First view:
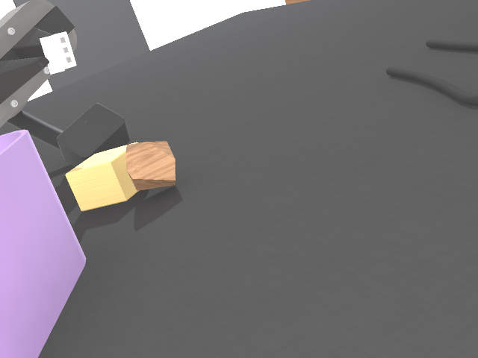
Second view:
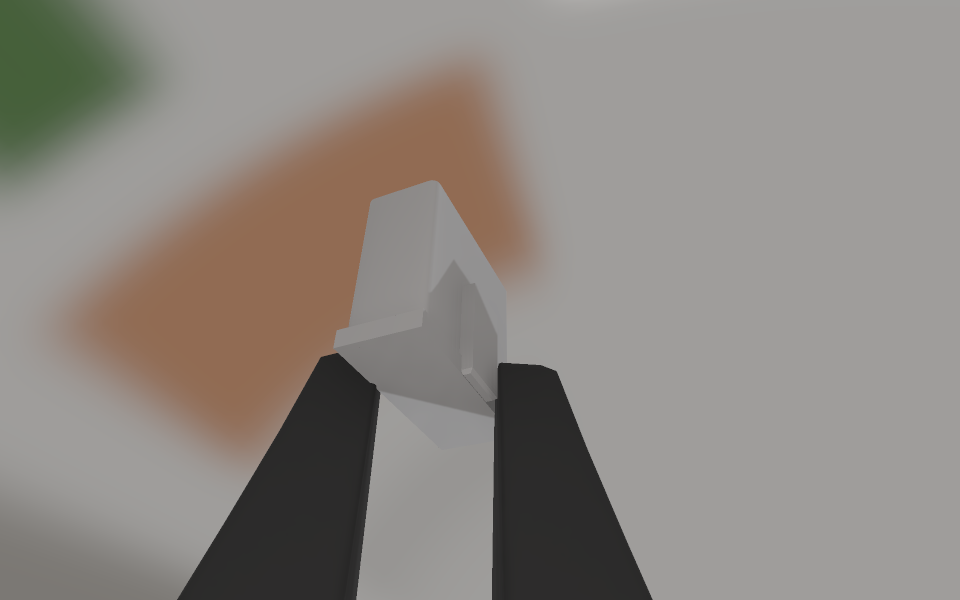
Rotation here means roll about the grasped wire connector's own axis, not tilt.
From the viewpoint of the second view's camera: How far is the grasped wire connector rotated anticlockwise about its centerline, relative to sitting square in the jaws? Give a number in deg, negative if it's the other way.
28.0
